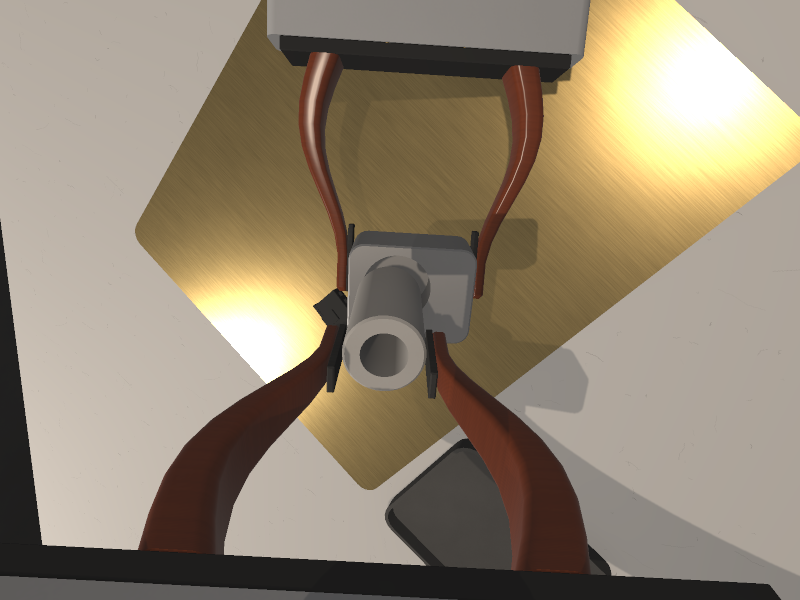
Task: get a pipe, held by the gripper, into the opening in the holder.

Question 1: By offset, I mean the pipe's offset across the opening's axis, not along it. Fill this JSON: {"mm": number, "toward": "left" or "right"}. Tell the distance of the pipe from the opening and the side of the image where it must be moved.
{"mm": 3.3, "toward": "right"}
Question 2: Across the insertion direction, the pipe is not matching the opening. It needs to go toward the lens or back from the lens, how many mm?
Toward the lens, 3.6 mm.
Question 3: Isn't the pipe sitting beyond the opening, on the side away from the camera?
Yes
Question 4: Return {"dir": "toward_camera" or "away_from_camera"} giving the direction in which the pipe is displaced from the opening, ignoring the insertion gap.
{"dir": "away_from_camera"}
